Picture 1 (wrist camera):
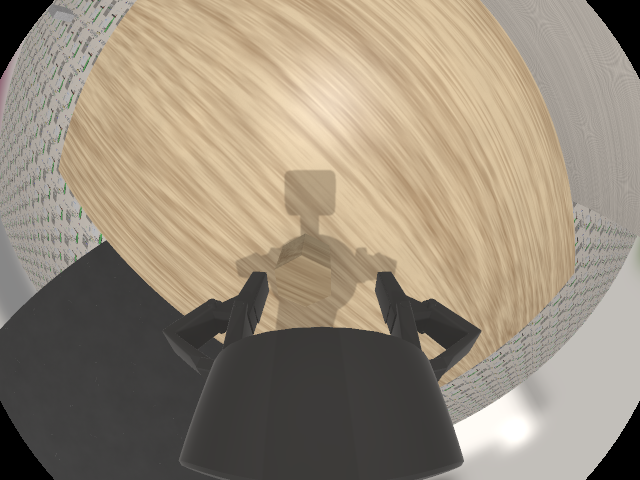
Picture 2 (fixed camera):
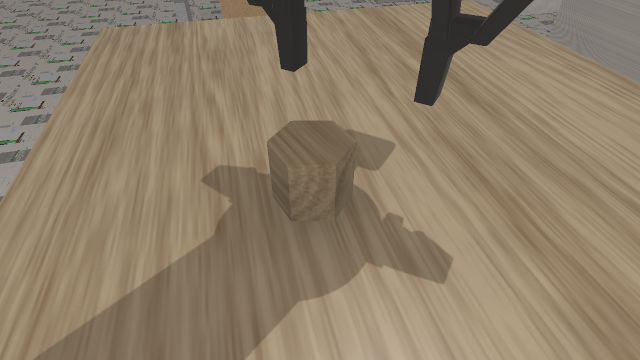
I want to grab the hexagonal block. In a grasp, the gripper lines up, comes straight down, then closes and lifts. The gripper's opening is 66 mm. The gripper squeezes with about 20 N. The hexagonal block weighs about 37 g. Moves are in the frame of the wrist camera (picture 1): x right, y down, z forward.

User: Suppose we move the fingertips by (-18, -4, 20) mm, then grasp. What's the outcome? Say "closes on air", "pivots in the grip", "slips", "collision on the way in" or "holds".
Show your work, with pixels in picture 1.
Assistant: Open fingertips: (249, 269) and (343, 270)
Their height above the table: 50 mm
Way in: clear.
Between the pads: nothing. They close 9 mm short of it.
Answer: closes on air
